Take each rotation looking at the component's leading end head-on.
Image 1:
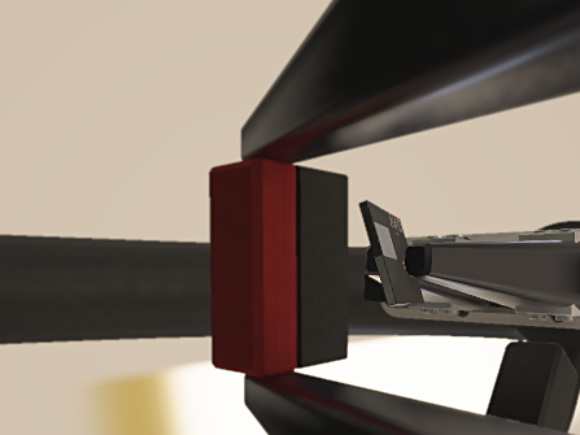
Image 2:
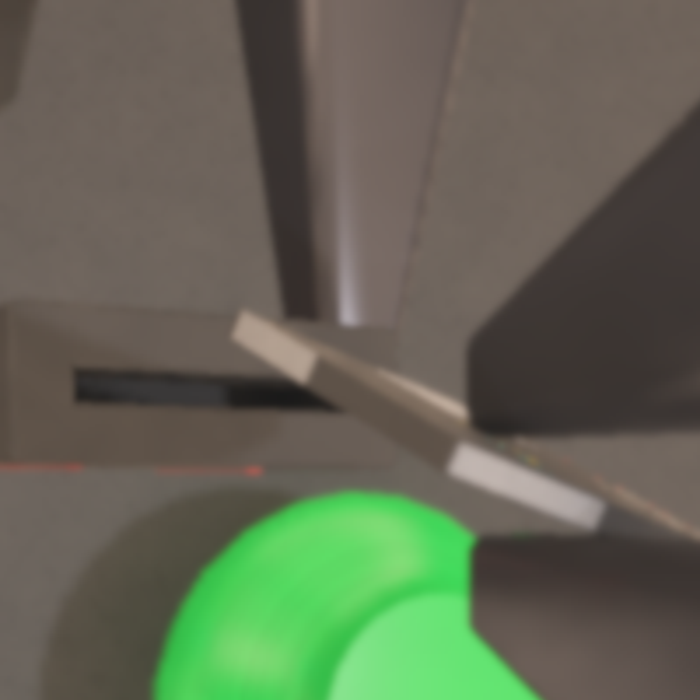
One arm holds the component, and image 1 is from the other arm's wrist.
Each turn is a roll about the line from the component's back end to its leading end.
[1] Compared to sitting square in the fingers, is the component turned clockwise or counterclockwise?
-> Counterclockwise
